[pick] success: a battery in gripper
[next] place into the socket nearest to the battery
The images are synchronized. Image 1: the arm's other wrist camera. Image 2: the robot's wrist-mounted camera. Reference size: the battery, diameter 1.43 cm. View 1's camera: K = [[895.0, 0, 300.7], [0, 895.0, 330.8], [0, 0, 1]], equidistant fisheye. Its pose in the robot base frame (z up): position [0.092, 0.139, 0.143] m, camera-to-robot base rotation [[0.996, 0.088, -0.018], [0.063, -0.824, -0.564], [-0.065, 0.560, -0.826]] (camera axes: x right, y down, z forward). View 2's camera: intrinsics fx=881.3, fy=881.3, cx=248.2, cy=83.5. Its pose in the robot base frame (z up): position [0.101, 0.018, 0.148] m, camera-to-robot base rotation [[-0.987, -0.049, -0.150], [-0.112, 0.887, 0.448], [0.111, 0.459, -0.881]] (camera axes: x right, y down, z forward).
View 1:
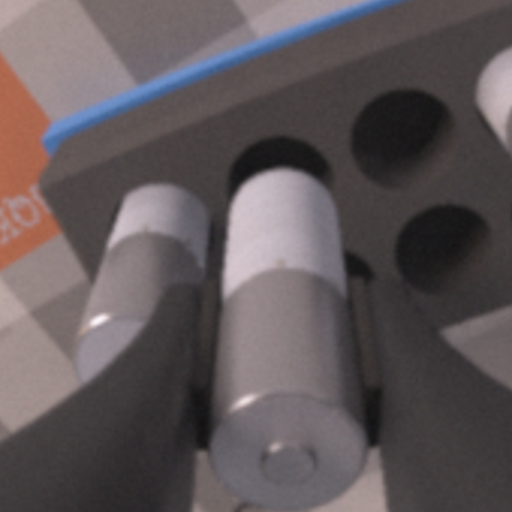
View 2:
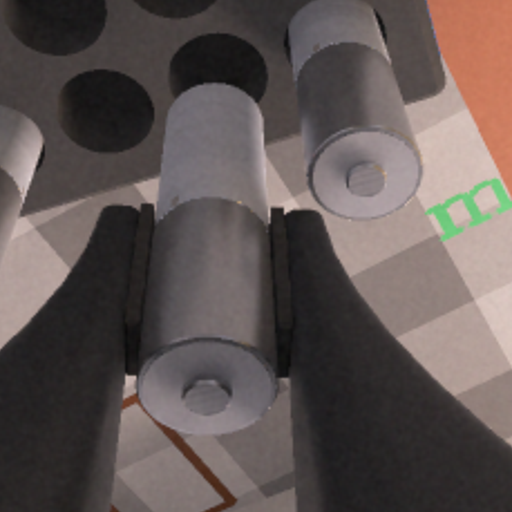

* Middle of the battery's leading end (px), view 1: [283, 217]
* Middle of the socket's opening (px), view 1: [280, 186]
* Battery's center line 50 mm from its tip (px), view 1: [288, 456]
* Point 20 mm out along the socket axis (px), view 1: [282, 246]
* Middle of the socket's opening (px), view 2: [217, 78]
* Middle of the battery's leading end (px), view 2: [214, 123]
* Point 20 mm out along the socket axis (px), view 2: [215, 146]
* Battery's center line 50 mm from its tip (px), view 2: [207, 389]
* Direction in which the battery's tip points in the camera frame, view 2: [-0.02, -0.49, 0.87]
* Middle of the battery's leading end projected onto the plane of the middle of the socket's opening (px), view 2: [216, 82]
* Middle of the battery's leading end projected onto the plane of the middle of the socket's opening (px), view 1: [282, 182]
